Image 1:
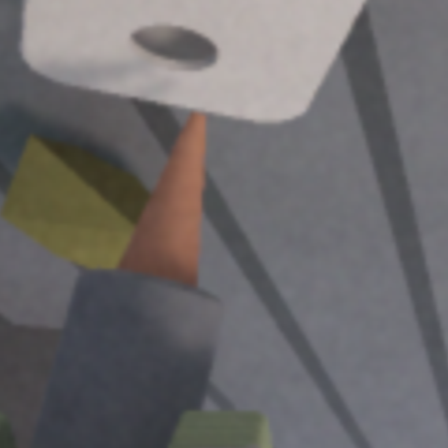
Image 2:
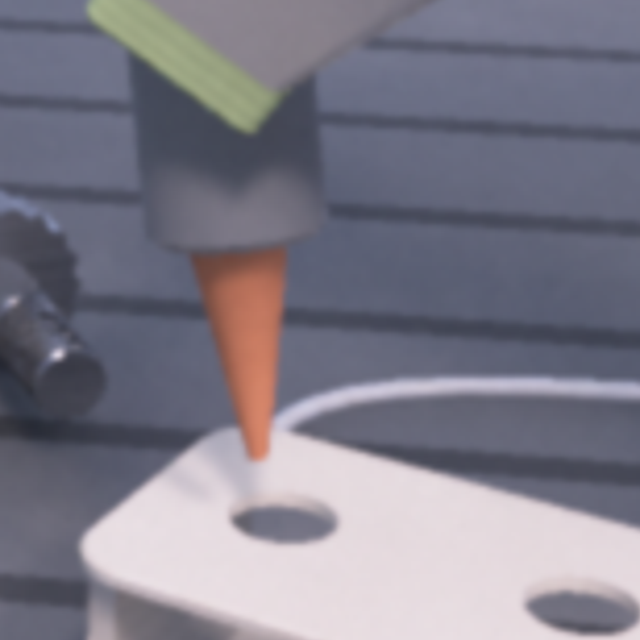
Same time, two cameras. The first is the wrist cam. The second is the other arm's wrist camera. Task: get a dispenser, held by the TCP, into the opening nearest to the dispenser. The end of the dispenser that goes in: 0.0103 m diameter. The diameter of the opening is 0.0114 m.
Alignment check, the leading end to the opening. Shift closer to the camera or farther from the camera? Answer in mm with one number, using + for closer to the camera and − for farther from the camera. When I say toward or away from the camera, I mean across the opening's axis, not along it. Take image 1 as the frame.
2

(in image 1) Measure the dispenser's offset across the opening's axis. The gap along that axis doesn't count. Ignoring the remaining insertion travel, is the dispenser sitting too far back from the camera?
Yes.

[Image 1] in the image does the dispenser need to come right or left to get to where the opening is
left

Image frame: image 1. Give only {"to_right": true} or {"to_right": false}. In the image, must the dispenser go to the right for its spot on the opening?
{"to_right": false}

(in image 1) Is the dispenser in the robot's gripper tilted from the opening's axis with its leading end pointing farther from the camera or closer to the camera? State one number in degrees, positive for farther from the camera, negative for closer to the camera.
-11

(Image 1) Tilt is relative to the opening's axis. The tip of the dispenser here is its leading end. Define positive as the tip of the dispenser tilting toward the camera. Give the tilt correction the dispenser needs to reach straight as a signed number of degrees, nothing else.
-11

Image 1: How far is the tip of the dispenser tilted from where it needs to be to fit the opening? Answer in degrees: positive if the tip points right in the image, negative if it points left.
+7°

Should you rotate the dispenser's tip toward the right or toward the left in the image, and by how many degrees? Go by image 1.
Toward the left, 7°
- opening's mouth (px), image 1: [174, 49]
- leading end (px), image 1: [198, 115]
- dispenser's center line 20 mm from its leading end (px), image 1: [160, 262]
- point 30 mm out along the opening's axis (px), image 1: [146, 263]
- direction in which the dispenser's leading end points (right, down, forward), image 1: [0.17, -0.96, 0.23]
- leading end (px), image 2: [258, 457]
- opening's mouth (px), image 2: [283, 517]
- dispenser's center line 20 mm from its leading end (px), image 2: [239, 265]
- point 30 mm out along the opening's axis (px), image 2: [297, 249]
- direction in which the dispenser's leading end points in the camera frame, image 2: [0.11, 0.98, 0.13]
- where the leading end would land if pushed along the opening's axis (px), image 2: [254, 530]
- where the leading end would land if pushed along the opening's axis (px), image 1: [204, 60]

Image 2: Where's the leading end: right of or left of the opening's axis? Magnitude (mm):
3 mm left
